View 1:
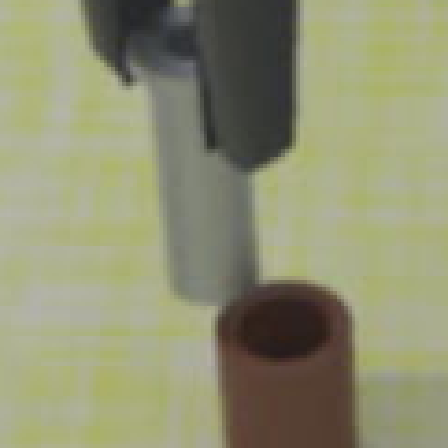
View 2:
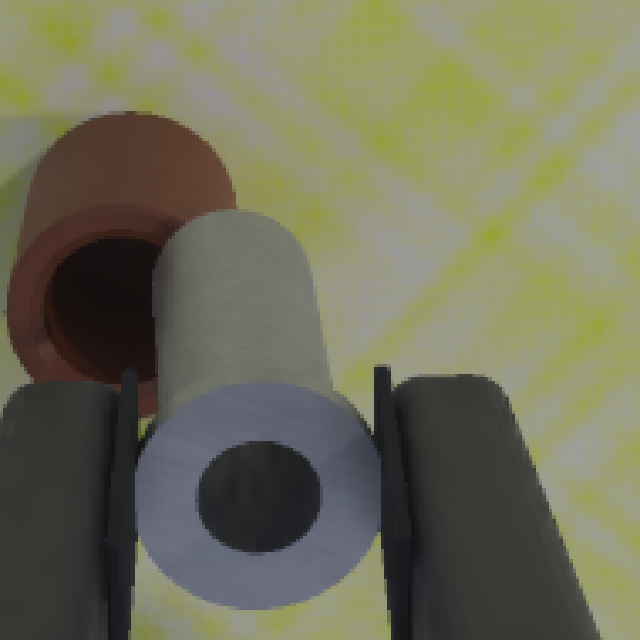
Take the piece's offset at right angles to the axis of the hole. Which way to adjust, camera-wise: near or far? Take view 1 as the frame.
Near.

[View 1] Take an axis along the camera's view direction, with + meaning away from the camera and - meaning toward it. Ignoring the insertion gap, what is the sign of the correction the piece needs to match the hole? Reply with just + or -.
-

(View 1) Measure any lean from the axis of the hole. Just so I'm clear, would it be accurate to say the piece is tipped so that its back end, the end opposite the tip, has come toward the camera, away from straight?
No

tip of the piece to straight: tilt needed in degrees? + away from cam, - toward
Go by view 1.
+3°

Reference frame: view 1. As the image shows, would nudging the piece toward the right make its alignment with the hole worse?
No
